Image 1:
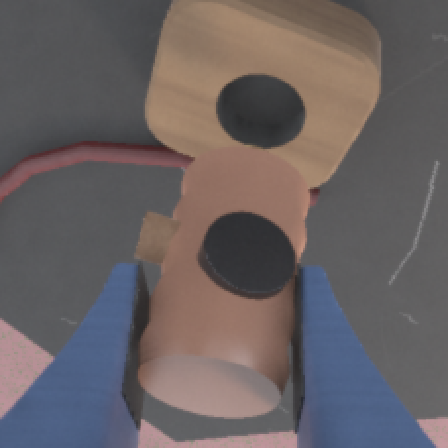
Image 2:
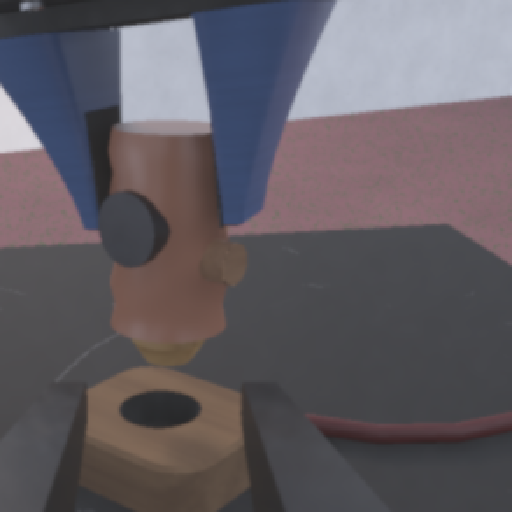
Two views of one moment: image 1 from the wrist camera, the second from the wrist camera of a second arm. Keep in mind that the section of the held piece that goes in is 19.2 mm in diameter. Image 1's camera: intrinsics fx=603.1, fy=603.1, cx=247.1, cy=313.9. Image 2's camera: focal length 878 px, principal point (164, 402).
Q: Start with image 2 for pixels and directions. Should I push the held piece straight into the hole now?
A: Not yet. Swing the held piece's back end 3° toward the camera, pivoting on its tip. Shift the held piece 0.22 cm left and 0.45 cm toward the camera. Then guide it straight in.
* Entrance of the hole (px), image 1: (260, 113)
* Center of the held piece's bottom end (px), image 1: (251, 165)
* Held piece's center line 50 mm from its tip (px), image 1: (214, 357)
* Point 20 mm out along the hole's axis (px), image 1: (248, 172)
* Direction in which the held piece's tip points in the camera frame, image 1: [0.14, -0.85, 0.51]
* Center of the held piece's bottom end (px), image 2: (168, 357)
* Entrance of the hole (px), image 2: (160, 408)
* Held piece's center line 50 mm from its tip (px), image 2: (170, 155)
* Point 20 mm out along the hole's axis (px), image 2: (159, 336)
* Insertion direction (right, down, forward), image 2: [0.01, 0.89, 0.46]
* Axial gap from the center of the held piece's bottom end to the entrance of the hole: 1.22 cm
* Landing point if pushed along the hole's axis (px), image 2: (168, 400)
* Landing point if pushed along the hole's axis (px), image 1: (258, 130)
